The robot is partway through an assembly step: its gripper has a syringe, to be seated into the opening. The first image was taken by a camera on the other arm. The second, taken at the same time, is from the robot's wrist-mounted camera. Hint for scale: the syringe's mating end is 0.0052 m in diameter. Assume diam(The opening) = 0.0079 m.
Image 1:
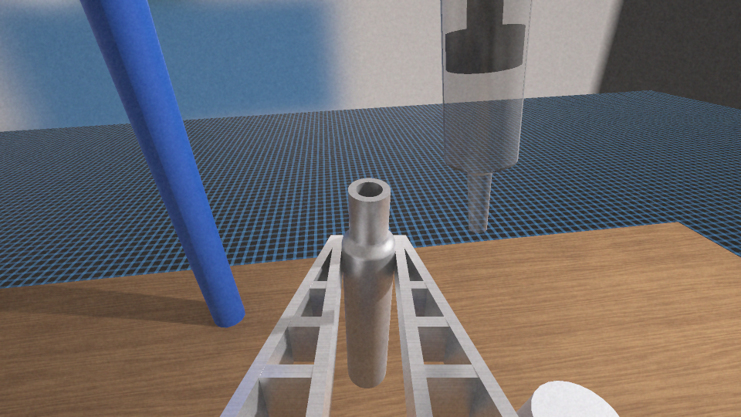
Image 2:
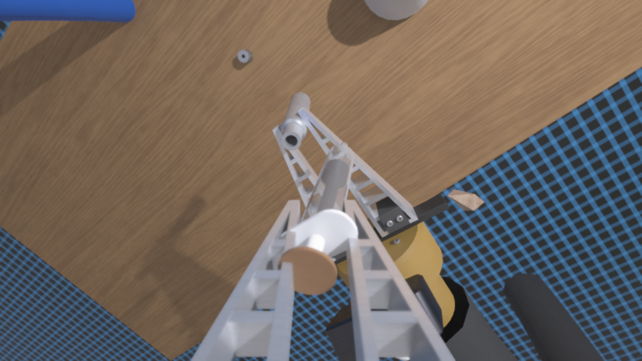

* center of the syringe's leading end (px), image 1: (477, 228)
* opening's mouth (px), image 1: (369, 189)
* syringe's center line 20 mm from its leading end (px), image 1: (480, 150)
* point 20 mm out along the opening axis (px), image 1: (370, 123)
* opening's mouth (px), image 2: (291, 141)
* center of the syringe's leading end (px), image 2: (344, 145)
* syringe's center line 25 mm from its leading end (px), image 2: (339, 161)
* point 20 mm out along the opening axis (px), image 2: (288, 153)
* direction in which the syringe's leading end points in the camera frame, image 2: [0.18, -0.46, 0.87]
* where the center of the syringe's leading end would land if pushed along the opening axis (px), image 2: (344, 143)
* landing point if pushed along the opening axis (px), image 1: (475, 235)
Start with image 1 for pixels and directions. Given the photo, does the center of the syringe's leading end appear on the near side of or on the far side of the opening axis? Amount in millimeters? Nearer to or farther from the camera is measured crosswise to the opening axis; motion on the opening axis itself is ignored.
14.7 mm to the near side
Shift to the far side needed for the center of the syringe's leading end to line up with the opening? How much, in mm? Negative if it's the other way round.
14.7
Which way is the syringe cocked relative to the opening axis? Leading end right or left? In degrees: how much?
9 deg right
